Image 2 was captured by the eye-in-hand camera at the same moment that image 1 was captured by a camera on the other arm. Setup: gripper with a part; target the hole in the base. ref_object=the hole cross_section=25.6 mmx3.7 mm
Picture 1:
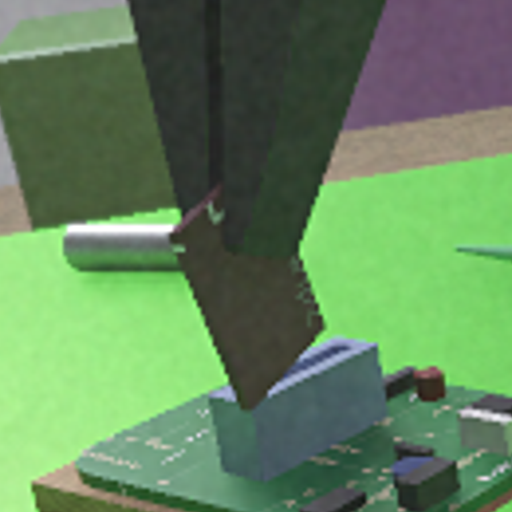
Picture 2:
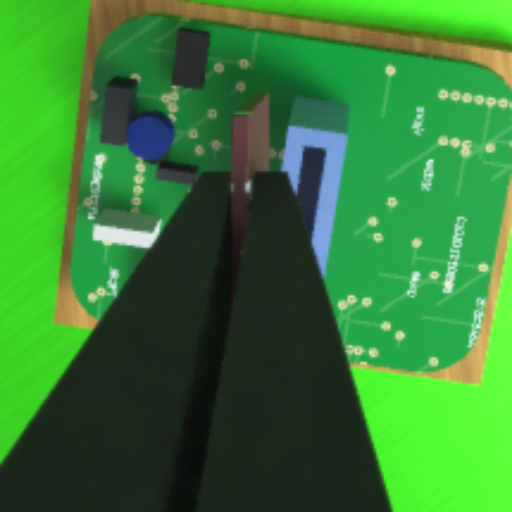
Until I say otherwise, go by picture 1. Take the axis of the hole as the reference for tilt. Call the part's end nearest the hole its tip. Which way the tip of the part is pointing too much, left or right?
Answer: It points too much to the right.
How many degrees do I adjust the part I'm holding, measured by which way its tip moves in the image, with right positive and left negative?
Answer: -10°
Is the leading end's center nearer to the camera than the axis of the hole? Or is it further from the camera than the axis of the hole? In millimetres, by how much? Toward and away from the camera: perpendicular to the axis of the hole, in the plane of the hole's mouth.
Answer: Nearer, 12.3 mm
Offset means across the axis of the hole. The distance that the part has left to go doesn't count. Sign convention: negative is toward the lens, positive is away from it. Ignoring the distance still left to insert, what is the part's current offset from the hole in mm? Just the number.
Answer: -12.3
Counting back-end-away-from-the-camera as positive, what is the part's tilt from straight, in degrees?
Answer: -11 degrees
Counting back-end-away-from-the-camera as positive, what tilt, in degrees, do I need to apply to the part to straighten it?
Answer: 11 degrees
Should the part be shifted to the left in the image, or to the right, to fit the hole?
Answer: It should be shifted to the right.
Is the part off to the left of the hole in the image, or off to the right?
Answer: It's off to the left.
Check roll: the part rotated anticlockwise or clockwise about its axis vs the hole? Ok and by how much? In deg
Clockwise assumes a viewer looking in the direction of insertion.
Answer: Anticlockwise, 9 degrees
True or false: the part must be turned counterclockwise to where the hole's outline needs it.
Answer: False
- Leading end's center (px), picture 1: (285, 368)
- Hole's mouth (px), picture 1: (295, 368)
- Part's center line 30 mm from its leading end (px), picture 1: (220, 203)
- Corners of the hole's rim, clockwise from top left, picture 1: (233, 392), (338, 343), (354, 346), (250, 395)
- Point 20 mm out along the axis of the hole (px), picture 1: (276, 253)
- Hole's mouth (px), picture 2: (303, 221)
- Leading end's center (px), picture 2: (262, 170)
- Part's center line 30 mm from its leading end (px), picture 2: (241, 215)
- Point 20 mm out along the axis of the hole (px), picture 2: (293, 292)
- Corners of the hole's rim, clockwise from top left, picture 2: (303, 145), (327, 148), (303, 295), (280, 291)
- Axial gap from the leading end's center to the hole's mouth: 4.5 mm
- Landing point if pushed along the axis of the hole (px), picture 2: (265, 158)
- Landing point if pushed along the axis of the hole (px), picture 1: (289, 394)
